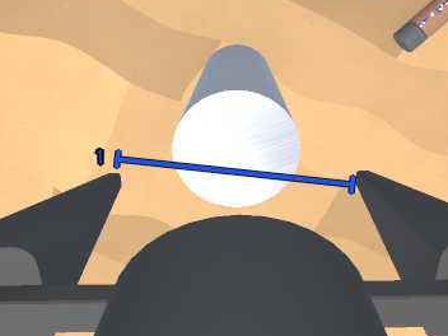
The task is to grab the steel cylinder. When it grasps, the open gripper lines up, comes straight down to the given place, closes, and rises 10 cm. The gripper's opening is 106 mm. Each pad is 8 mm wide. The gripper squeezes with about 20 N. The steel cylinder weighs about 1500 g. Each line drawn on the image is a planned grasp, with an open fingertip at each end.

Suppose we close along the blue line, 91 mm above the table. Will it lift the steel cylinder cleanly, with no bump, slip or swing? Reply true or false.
false
